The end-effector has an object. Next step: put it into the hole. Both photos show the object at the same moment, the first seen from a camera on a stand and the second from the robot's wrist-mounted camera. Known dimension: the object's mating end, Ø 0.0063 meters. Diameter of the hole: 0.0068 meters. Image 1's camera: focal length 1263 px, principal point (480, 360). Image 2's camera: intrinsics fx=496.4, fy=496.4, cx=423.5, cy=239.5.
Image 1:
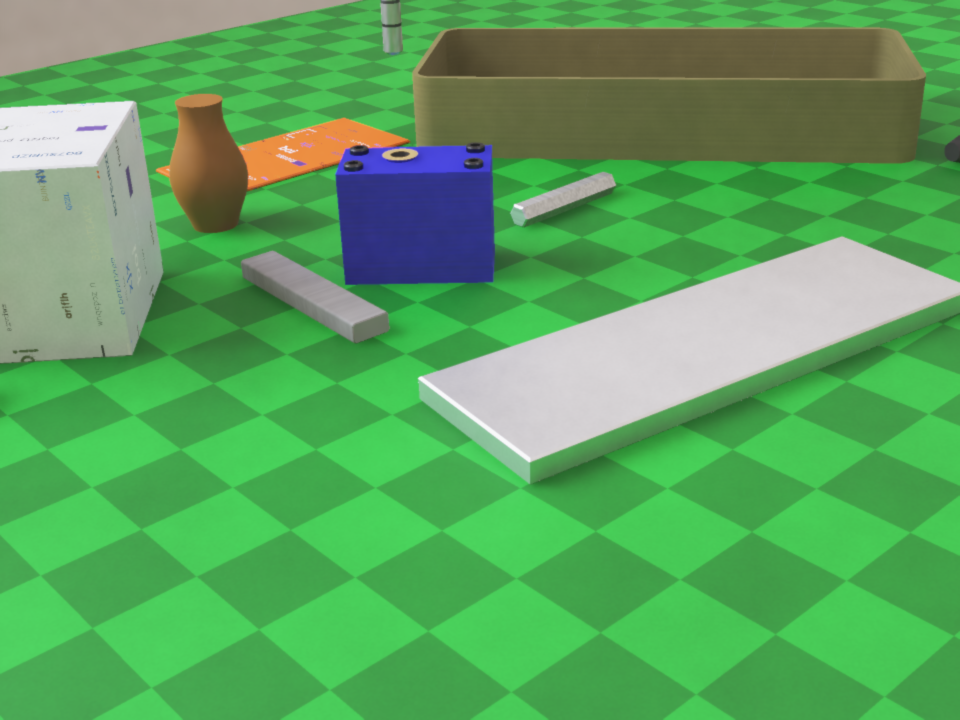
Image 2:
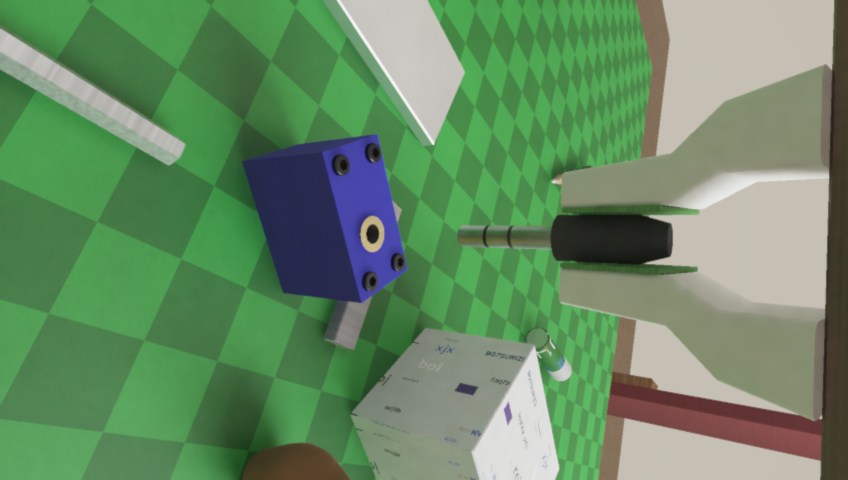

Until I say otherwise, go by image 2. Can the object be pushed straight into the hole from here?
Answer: Yes. It's lined up and straight, so slide it straight in.

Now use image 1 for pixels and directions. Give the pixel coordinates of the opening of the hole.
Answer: (400, 154)

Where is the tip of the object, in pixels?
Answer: (393, 53)

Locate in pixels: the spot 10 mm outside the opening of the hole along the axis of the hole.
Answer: (398, 125)

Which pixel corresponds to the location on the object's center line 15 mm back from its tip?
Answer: (390, 6)

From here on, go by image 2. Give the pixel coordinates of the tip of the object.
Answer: (460, 235)

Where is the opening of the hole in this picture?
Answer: (372, 234)

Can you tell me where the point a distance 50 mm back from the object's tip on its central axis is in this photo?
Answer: (640, 239)

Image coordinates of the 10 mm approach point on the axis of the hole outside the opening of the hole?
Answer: (395, 234)

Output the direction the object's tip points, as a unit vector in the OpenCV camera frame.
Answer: [-0.82, -0.02, 0.57]

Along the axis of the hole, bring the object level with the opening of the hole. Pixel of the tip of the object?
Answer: (372, 233)

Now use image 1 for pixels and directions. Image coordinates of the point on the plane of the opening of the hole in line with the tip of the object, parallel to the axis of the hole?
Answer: (400, 154)
